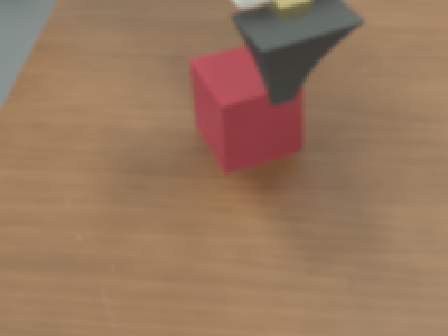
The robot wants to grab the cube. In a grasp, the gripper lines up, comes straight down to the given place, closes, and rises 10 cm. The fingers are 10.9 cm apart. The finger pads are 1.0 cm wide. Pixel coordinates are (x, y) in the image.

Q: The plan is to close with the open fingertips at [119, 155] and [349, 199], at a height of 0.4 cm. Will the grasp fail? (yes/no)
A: yes
